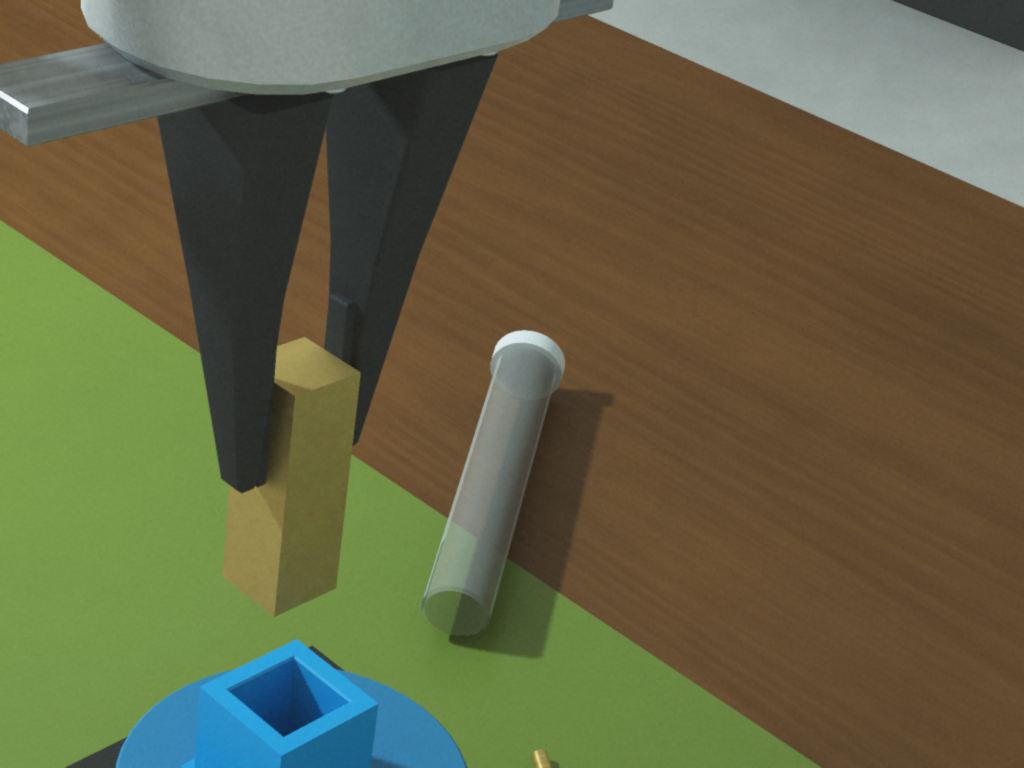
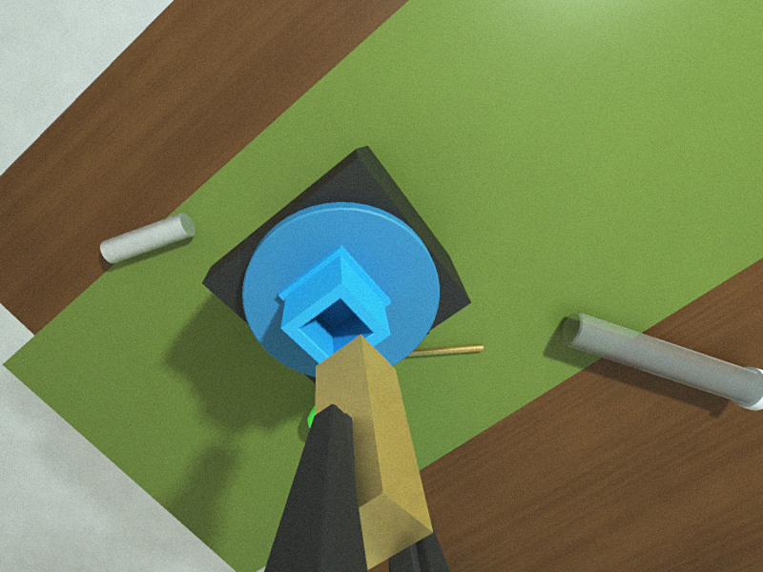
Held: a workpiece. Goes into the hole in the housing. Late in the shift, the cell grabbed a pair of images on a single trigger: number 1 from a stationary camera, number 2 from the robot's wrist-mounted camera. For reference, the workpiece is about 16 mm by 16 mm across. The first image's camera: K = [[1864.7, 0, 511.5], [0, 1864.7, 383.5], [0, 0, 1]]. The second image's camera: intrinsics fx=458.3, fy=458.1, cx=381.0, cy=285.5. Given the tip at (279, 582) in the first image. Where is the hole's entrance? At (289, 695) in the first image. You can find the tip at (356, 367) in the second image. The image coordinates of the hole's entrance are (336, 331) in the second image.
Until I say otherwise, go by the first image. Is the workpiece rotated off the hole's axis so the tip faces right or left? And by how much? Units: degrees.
0°

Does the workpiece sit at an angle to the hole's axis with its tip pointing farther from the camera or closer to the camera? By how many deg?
closer, 1°

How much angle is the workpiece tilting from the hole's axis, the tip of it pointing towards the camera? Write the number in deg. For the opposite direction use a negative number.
1

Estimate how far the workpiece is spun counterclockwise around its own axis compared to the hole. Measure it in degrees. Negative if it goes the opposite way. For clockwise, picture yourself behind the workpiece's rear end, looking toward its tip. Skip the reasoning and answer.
0

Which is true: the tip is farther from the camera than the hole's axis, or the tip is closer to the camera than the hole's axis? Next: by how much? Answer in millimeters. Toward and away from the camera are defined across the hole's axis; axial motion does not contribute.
farther, 4.8 mm
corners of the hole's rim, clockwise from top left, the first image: (229, 689), (294, 656), (349, 700), (283, 735)
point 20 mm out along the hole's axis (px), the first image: (296, 617)
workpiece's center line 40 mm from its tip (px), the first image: (295, 411)
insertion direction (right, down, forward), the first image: [-0.13, 0.85, 0.50]
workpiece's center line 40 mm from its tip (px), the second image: (369, 488)
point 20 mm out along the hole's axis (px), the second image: (337, 368)
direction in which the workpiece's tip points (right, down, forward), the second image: [-0.12, -0.47, 0.88]
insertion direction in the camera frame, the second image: [-0.10, -0.46, 0.88]
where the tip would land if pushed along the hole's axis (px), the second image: (352, 321)
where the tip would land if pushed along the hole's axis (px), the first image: (270, 678)

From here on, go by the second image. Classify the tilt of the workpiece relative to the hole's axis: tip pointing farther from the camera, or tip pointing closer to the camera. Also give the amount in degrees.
0°
